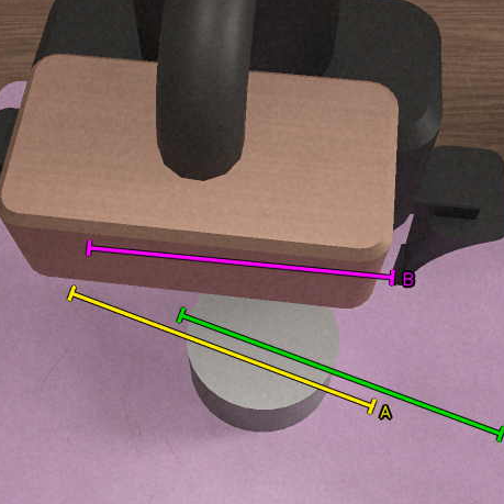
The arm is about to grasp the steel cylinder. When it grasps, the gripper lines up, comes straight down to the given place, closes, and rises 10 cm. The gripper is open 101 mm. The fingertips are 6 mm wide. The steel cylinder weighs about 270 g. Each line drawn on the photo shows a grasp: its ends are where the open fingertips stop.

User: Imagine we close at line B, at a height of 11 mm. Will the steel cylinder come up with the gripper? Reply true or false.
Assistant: false
